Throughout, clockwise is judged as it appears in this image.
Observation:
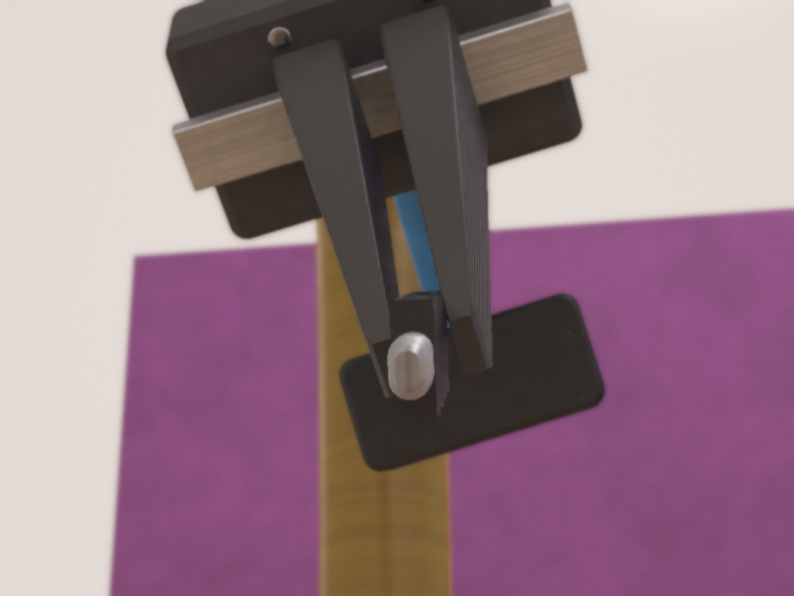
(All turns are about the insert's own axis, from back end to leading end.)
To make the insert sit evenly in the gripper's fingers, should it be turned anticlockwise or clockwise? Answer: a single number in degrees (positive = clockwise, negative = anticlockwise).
-15

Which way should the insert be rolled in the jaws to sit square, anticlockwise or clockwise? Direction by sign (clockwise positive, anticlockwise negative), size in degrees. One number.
-15
